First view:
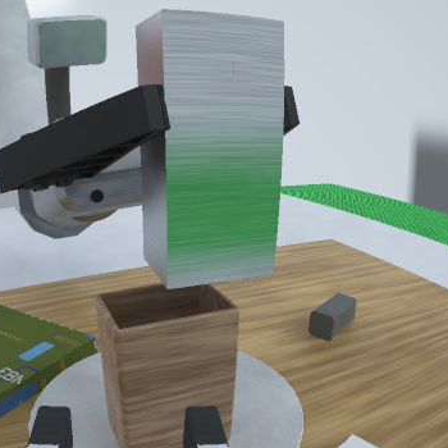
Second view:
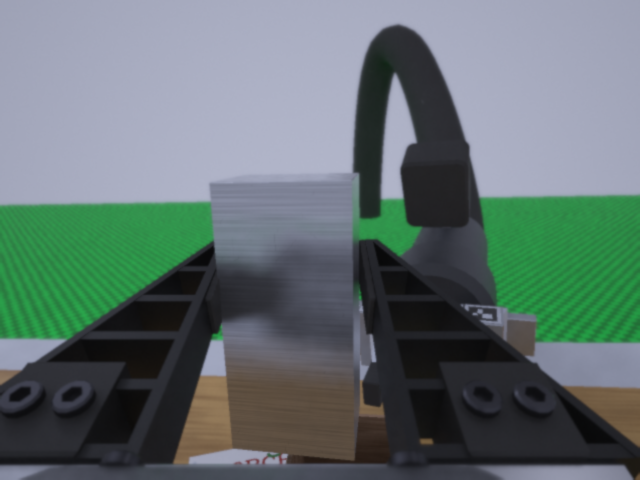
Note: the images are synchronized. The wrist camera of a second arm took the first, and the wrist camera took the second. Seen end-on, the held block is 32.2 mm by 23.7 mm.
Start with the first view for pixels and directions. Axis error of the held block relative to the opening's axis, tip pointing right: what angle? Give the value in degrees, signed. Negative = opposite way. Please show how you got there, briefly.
Tip at [206, 266]
50 mm back along its center line: [208, 93]
If it were straight, that would be at [202, 93]
The difference has a component of 5.8 px right
At about 3.73 px/mm, that's 5.8 / 3.73 = 1.6 mm
Its back end leans asin(1.6 / 50) = 2° that way, so its tip points left
So: -2
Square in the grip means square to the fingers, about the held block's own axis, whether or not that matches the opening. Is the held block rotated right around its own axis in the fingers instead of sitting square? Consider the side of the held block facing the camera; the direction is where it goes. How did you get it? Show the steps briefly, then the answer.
Across its tip, its midline runs from [154, 273] to [254, 261]
Square in the fingers, that would run from [157, 276] to [249, 258]
So it's rolled about 9° left
So: no
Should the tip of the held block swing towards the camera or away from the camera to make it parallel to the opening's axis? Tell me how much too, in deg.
towards, 3 deg
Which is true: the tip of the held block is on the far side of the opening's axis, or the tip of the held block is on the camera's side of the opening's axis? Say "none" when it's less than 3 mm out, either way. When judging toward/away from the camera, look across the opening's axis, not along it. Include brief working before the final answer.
The first view: tip at [206, 266], opening at [164, 300]
The second view: tip at [301, 424], opening at [351, 445]
Let g be the gap along the axis, d the offset away from the first view's camera, and s the offset to the right in the first view
s ≈ 12.6 mm
In the first view it looks 9.7 mm out along the axis: 0.92 g + 0.4 d - 0.02 s = 9.7
In the second view it looks 5.0 mm out along the axis: 0.72 g - 0.63 d + 0.29 s = 5.0
Solving: g = 7.8 mm, d = 6.8 mm
So: far side
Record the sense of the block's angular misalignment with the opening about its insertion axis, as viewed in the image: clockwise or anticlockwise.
clockwise
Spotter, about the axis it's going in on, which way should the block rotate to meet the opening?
Counterclockwise
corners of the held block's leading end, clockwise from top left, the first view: [143, 258], [237, 248], [273, 275], [167, 290]
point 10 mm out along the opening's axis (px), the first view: [162, 268]
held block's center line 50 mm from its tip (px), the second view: [294, 256]
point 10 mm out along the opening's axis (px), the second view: [351, 417]
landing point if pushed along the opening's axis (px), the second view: [302, 446]
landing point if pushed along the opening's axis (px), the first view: [206, 291]
